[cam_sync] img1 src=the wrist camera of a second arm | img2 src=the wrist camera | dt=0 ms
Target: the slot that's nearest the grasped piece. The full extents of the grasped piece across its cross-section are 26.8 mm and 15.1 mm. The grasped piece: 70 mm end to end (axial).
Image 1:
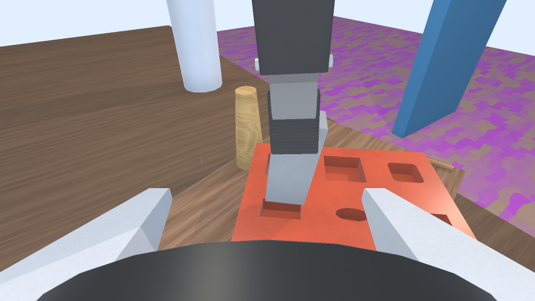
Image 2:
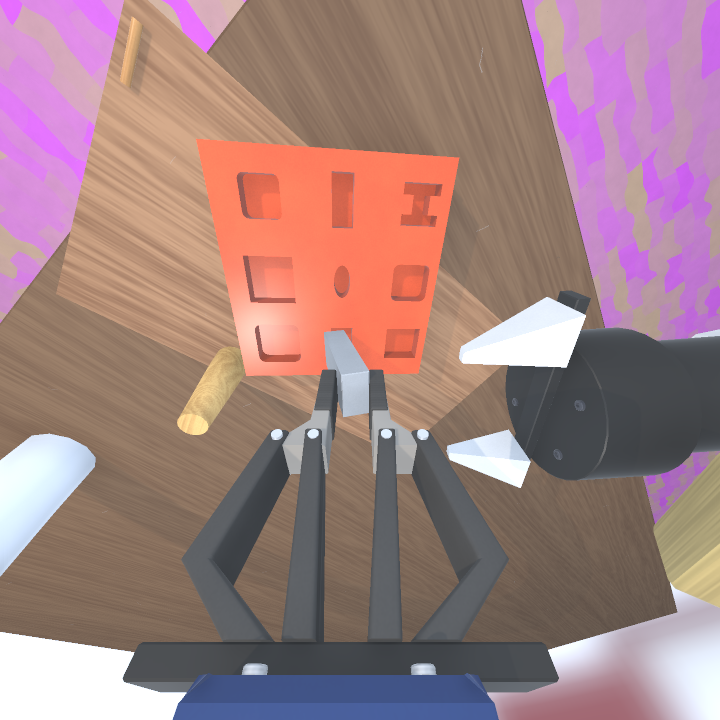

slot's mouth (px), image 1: (281, 208)
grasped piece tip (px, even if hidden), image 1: (284, 194)
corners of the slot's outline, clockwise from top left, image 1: (263, 198), (301, 201), (300, 219), (259, 216)
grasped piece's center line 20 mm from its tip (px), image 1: (288, 176)
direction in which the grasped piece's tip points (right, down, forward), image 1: [-0.08, 0.70, 0.71]
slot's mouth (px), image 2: (341, 344)
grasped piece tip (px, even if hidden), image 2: (334, 347)
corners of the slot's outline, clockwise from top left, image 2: (330, 327), (352, 327), (351, 359), (331, 359)
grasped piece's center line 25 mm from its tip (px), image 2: (340, 360)
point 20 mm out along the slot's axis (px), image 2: (342, 356)
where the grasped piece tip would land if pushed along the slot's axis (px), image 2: (334, 341)
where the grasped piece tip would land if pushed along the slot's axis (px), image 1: (284, 203)

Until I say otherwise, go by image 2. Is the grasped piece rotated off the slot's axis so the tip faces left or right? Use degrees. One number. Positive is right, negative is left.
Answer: -9

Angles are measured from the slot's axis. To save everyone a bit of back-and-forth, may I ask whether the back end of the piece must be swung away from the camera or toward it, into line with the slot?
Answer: Away

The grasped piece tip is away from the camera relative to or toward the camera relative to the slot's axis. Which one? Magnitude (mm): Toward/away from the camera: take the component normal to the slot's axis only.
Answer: toward, 2.1 mm

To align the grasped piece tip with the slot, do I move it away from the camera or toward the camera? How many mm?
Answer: away, 2.1 mm

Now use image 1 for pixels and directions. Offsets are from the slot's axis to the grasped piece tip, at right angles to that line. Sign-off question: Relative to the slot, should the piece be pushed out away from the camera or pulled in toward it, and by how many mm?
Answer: In toward the camera, 5.3 mm

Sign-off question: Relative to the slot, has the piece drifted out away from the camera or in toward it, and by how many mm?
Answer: Out away from the camera, 5.3 mm
